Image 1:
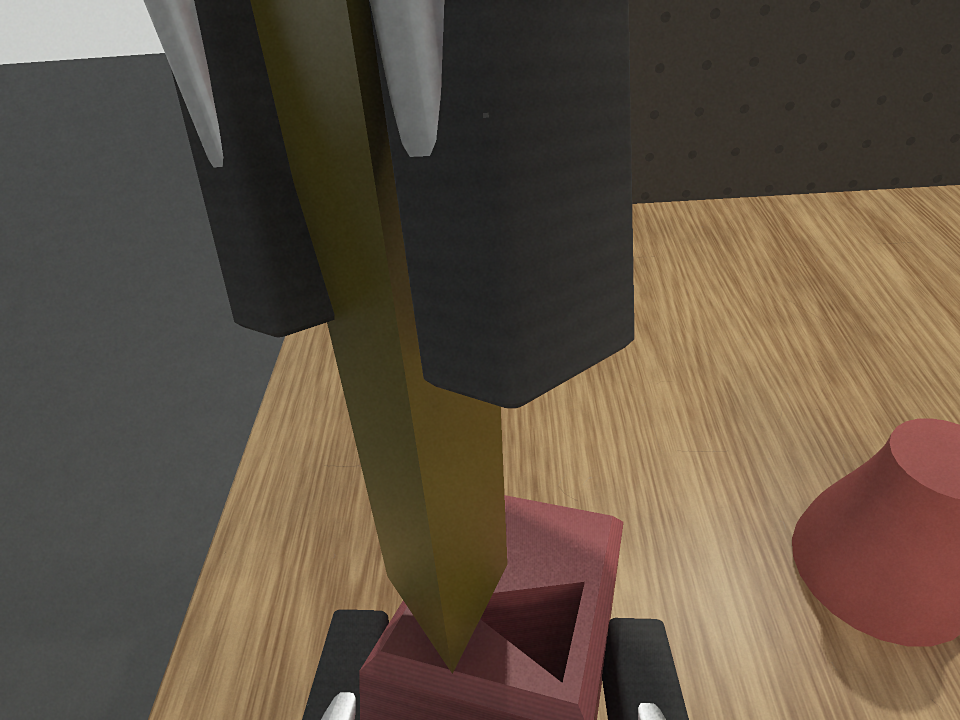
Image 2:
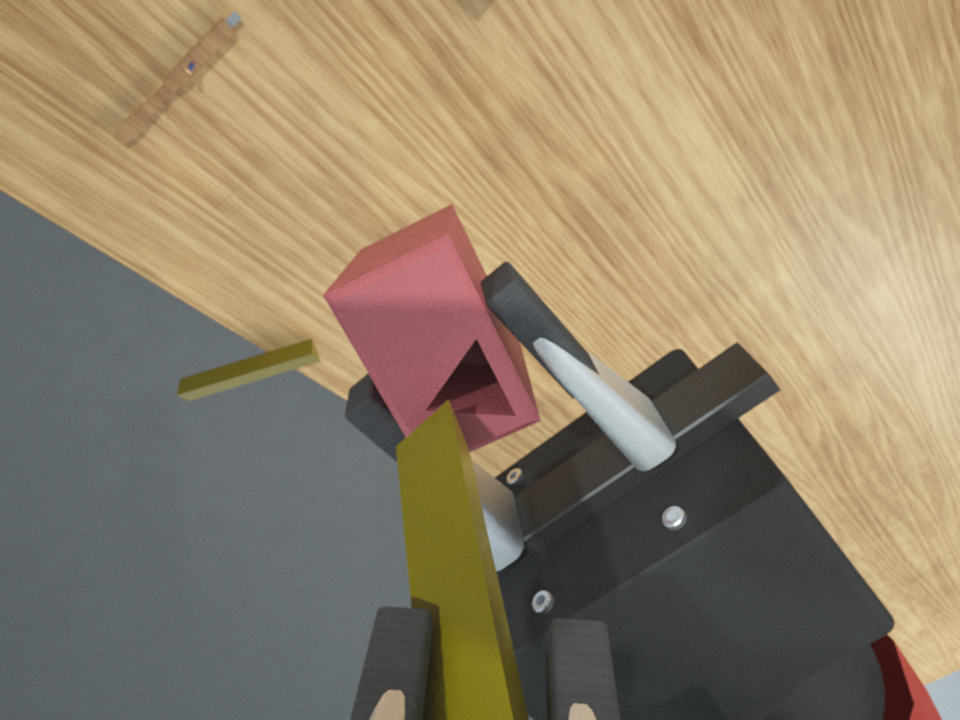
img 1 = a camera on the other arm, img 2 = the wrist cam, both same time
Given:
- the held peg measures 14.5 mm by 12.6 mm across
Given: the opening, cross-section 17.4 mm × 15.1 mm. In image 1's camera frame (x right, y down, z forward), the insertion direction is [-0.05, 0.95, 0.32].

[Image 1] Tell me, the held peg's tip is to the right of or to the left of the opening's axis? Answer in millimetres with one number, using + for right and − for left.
-9.9
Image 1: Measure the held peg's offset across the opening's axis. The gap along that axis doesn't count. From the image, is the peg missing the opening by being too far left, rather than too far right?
Yes
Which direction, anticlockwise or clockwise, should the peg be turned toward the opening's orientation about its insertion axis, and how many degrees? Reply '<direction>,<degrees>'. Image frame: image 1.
anticlockwise,9
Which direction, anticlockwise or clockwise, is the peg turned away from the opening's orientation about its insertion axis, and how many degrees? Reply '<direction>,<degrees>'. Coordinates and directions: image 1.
clockwise,9
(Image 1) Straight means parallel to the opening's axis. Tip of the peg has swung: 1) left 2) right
2
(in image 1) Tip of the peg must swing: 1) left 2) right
1
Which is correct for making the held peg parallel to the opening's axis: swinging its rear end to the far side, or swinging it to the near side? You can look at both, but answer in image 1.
far side
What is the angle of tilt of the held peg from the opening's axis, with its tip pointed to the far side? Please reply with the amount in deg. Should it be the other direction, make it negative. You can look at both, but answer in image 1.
19
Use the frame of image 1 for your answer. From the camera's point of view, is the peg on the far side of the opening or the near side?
The near side
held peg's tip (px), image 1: (449, 602)
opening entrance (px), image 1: (532, 617)
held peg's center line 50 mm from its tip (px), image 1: (389, 188)
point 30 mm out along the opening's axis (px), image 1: (553, 381)
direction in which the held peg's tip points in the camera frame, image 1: [0.05, 0.79, 0.61]
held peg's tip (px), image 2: (438, 433)
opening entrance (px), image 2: (472, 389)
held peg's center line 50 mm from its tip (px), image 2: (485, 707)
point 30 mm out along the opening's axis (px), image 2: (475, 469)
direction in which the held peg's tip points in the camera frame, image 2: [-0.17, -0.61, 0.78]
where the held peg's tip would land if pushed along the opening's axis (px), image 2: (438, 426)
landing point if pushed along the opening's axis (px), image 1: (448, 621)
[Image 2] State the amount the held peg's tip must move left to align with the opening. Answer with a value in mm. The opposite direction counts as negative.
-6.2
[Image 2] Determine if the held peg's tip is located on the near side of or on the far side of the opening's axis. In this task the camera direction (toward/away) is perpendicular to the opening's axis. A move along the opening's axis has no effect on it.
far side
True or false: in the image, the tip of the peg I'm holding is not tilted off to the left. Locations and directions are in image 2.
False
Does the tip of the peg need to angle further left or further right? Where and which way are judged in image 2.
Further right
